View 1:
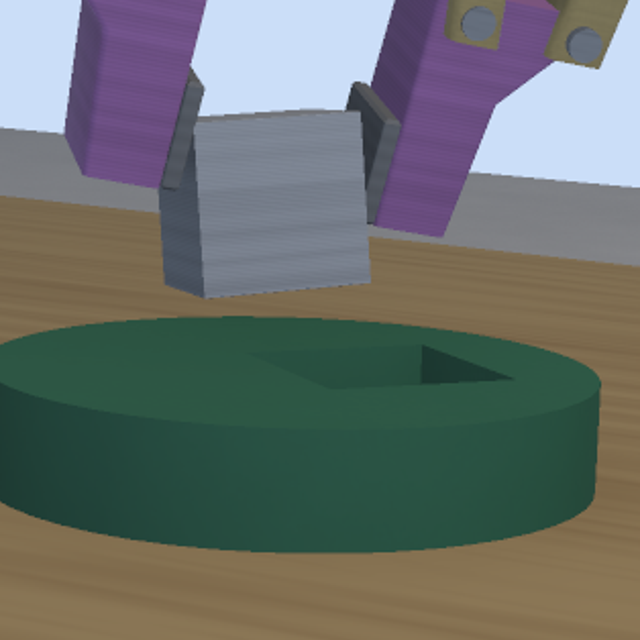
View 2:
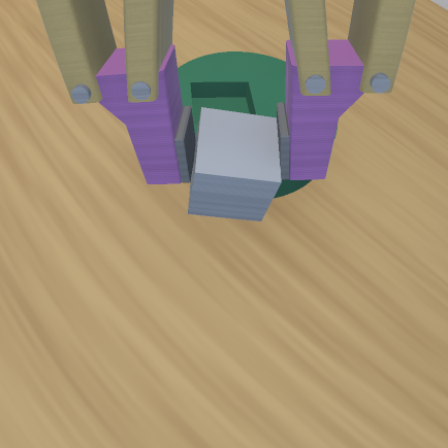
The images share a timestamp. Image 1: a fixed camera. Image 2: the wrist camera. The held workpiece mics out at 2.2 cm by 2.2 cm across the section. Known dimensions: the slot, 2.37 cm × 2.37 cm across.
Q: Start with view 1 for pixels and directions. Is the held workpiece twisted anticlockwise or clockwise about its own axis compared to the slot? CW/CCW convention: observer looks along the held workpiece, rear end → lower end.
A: clockwise

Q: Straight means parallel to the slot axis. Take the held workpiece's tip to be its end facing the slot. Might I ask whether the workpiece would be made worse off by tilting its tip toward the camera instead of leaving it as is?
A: Yes

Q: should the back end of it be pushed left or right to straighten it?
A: right

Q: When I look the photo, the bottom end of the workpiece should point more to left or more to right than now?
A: left

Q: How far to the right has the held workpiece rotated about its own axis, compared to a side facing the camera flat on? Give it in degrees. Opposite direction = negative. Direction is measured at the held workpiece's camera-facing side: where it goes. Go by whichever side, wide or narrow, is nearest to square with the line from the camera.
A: 15

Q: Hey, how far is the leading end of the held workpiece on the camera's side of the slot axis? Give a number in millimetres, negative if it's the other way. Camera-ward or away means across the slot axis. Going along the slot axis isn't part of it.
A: -39.9

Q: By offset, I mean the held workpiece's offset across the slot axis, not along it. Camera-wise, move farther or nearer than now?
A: Nearer
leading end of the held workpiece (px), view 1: (265, 284)
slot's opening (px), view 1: (378, 365)
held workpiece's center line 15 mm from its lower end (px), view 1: (258, 170)
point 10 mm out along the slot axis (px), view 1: (382, 281)
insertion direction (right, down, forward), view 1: [-0.05, 0.99, 0.10]
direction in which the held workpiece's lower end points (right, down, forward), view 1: [0.05, 1.00, 0.07]
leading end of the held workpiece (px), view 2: (225, 186)
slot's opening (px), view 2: (222, 101)
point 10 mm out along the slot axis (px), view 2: (225, 81)
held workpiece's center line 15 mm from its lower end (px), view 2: (234, 158)
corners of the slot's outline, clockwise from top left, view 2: (190, 82), (248, 81), (258, 122), (193, 124)
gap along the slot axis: 3.2 mm
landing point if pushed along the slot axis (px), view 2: (225, 192)
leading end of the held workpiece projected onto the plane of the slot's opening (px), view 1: (264, 307)
